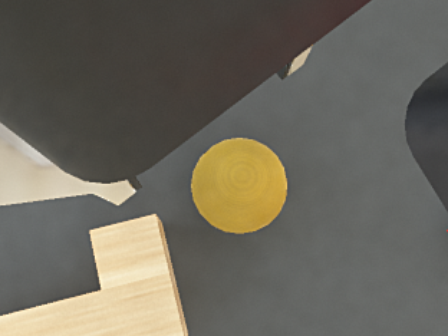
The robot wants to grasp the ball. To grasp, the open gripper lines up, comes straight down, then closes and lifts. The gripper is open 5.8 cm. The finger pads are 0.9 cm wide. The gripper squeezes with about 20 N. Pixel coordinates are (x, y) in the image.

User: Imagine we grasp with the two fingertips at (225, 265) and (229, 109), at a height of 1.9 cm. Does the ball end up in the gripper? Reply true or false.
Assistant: true
